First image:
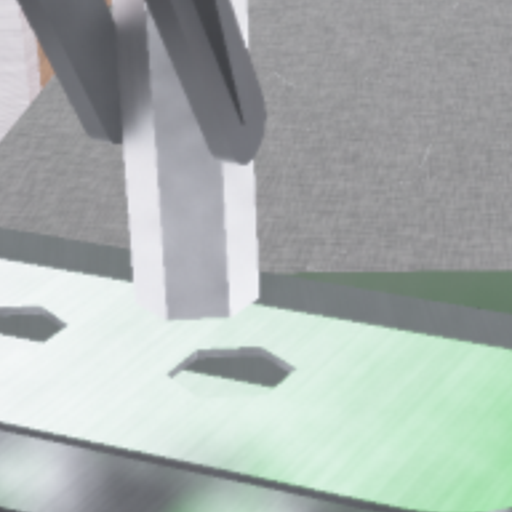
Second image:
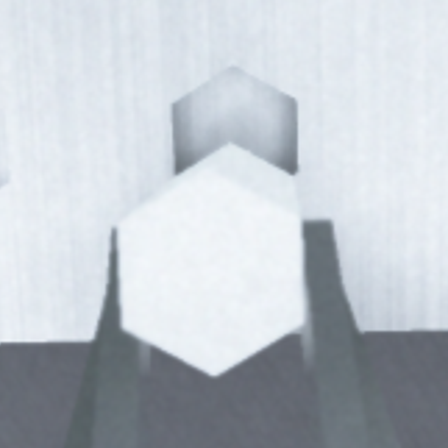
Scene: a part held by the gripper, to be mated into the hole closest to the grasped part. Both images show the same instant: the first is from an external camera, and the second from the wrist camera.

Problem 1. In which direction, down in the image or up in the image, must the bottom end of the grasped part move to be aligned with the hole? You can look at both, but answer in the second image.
up

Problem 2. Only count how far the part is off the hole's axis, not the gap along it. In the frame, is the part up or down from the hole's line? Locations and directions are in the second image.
It's down from the line in the frame.

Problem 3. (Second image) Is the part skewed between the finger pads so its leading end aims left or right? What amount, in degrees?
3 deg right

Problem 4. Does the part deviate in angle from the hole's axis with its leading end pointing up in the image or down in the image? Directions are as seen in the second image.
down

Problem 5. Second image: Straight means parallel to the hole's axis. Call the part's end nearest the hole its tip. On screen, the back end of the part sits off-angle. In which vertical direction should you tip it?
Down

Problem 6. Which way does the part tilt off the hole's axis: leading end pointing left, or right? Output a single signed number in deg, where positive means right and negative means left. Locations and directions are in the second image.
2

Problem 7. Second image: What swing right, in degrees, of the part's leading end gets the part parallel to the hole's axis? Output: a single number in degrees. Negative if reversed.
-2
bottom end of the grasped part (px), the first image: (197, 300)
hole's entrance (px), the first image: (231, 371)
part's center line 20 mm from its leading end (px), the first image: (190, 187)
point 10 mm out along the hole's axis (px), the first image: (229, 320)
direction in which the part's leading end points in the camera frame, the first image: [0.02, 0.88, 0.48]
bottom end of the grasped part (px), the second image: (232, 212)
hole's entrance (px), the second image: (235, 138)
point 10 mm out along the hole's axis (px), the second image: (234, 143)
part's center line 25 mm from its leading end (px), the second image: (225, 232)
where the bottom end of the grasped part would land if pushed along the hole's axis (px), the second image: (233, 197)
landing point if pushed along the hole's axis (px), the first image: (202, 392)

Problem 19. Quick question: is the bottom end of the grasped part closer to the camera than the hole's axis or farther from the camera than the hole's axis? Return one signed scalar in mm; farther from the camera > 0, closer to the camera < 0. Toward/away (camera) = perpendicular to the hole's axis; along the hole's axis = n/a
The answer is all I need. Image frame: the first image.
-8.3

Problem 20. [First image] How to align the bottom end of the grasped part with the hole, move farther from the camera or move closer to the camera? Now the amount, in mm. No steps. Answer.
8.3 mm farther

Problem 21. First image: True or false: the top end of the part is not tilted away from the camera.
False

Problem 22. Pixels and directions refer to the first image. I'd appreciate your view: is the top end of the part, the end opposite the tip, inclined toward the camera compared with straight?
No
